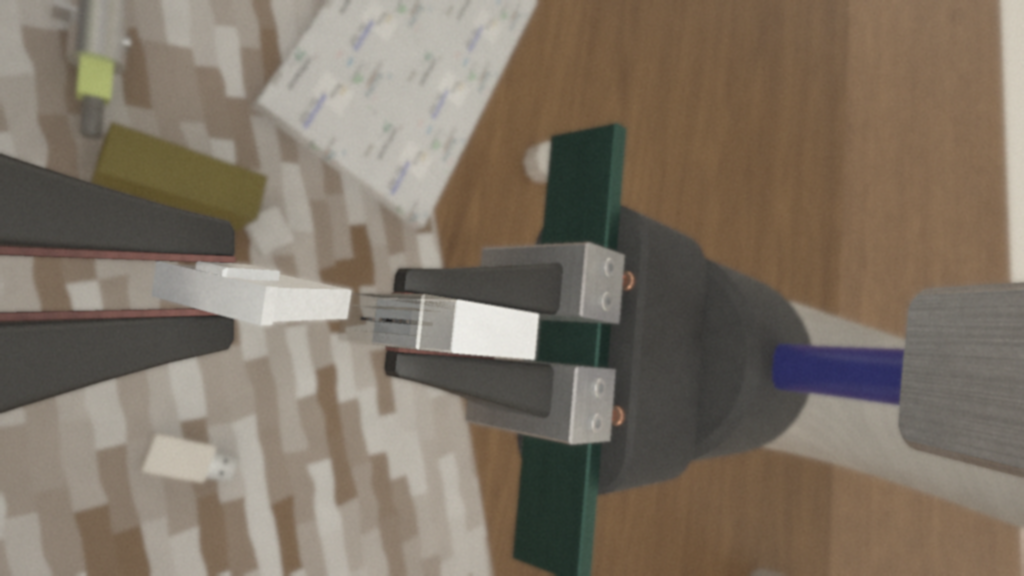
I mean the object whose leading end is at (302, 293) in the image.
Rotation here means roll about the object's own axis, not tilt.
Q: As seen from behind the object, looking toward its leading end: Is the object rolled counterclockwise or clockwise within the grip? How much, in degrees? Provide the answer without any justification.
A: clockwise, 10°
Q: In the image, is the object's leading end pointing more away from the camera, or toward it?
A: away
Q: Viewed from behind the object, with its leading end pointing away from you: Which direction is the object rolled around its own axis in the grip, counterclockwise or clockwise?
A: clockwise
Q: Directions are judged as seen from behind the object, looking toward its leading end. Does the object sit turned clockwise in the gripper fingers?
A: yes
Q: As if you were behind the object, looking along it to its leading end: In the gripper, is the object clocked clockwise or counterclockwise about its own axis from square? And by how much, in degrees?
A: clockwise, 10°
